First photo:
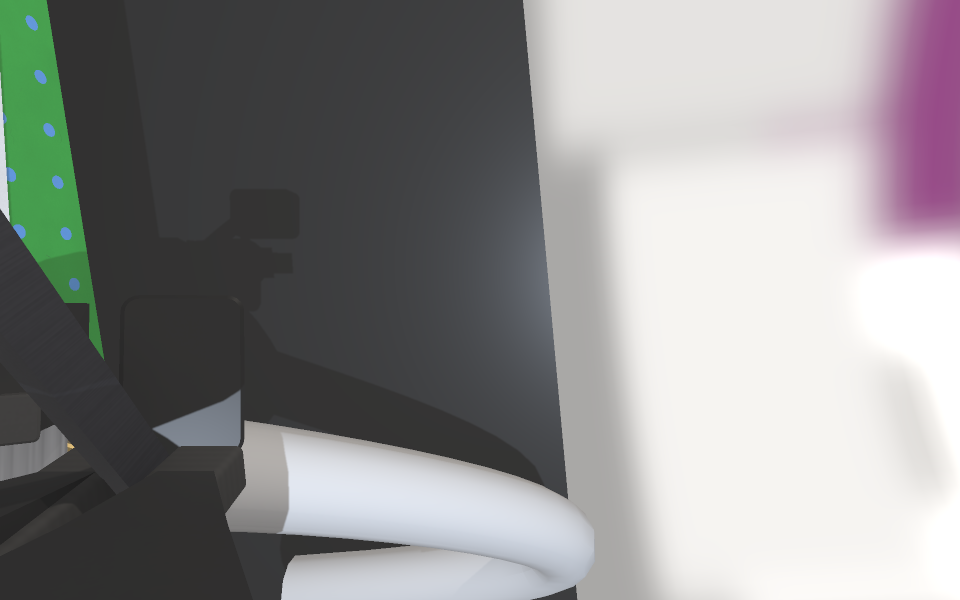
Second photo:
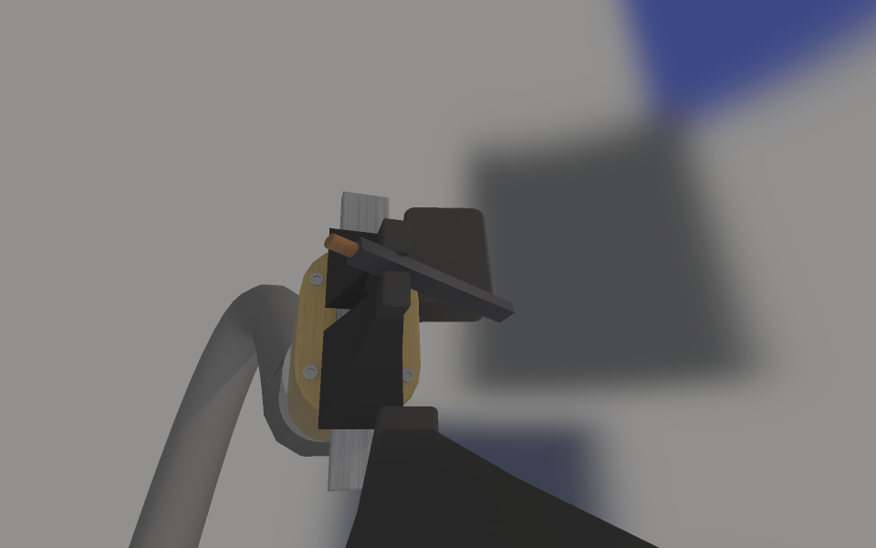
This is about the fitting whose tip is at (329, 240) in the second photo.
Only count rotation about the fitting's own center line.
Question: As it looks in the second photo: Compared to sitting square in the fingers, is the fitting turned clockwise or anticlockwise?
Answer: anticlockwise
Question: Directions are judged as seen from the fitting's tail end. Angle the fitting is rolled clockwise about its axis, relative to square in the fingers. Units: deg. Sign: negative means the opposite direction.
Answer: 15
